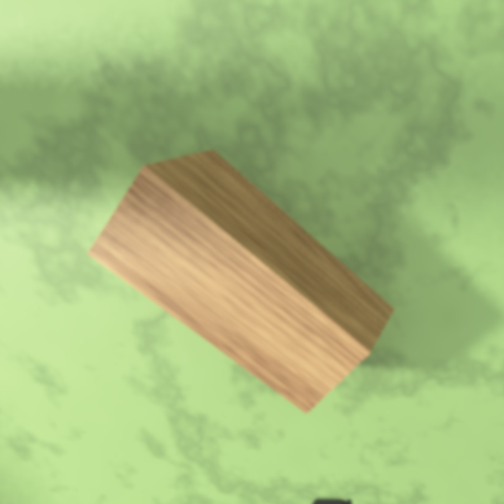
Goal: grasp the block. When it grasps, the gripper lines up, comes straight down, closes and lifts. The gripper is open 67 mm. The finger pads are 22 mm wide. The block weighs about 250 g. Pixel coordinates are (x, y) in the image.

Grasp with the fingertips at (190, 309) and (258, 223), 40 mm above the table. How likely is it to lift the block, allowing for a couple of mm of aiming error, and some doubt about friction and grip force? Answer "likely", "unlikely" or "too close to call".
likely
